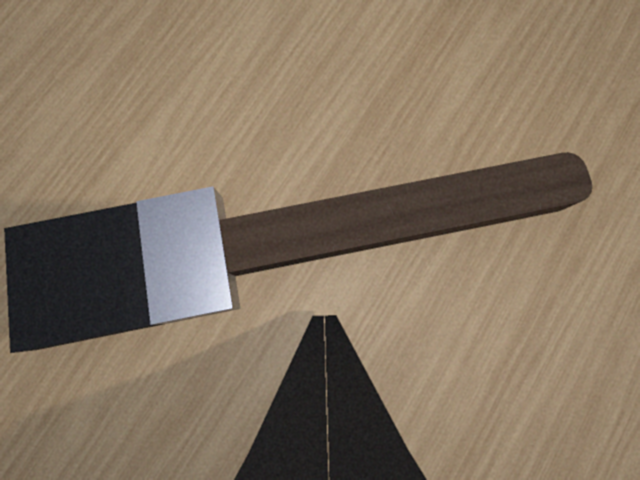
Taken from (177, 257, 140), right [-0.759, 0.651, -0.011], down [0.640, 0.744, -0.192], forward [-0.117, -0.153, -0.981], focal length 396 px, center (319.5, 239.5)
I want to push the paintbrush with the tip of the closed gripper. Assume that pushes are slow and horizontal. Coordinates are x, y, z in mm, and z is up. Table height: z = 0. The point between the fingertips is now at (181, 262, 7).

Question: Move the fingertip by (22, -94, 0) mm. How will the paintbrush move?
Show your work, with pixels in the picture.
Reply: The push goes from (324, 335) to (106, 170).
In the picture, it goes mostly left.
The center of mass is at (251, 244).
The push's line passes below the center of mass.
Pushing left, below the center of mass, turns it clockwise.
Answer: It slides, and turns clockwise by about 25° (seen from above).
